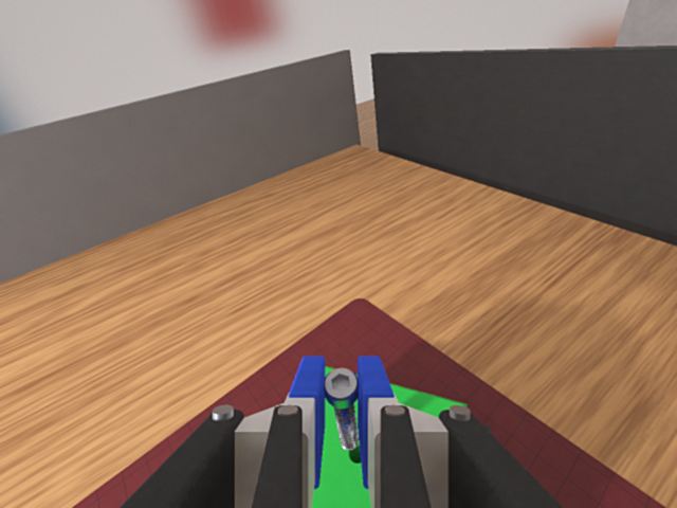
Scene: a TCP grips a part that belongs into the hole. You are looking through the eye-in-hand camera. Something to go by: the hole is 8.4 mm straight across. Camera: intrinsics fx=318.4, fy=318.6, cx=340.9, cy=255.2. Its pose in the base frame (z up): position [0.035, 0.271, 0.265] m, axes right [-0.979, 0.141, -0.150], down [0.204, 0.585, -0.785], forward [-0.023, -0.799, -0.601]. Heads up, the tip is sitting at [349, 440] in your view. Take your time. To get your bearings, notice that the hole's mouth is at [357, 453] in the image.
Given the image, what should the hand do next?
Swing the part's tail end 4 deg left, pivoting on its tip. Shift the part 1.9 mm right. Then guide it straight in.

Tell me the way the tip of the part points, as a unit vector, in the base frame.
[0.07, -0.01, -1.00]

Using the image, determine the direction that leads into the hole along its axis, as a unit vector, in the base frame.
[0.00, 0.00, -1.00]

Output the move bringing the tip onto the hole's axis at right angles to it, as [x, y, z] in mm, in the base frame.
[-1.9, 0.1, 0.0]

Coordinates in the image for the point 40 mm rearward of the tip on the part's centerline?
[342, 391]

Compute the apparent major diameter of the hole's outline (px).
20 px

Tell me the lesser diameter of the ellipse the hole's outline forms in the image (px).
18 px

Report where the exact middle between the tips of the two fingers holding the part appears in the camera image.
[341, 391]

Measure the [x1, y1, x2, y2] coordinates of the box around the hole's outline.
[348, 443, 366, 463]

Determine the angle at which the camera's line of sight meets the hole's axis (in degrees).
22 deg

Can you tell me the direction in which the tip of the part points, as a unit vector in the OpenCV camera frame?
[0.08, 0.79, 0.61]

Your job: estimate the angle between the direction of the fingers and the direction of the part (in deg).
53 deg

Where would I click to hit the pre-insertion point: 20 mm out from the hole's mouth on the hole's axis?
[351, 433]

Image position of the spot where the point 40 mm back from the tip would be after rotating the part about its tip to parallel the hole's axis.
[334, 391]

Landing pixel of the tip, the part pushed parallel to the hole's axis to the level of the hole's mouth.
[353, 453]
